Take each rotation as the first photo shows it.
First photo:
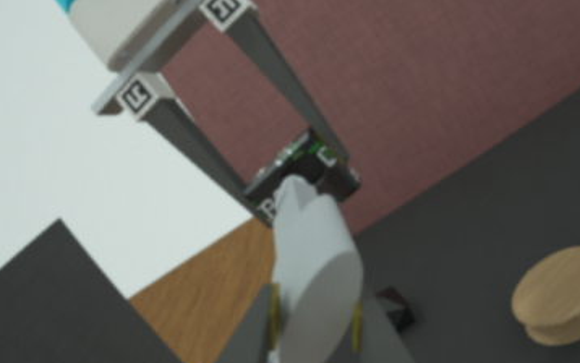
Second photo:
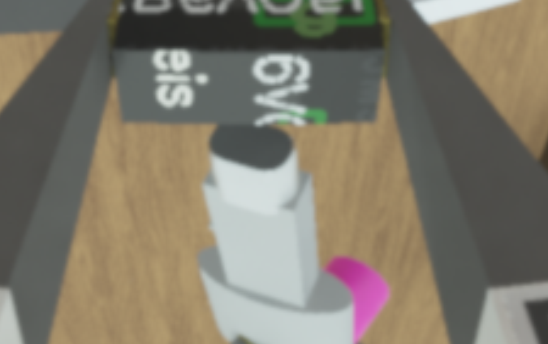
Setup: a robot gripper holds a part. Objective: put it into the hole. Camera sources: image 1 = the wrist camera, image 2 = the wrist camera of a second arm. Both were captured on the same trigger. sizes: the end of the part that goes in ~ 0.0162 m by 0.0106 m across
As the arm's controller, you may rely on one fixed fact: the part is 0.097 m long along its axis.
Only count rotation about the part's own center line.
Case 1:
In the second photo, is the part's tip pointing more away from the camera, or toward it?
toward
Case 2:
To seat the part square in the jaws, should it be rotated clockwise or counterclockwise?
counterclockwise
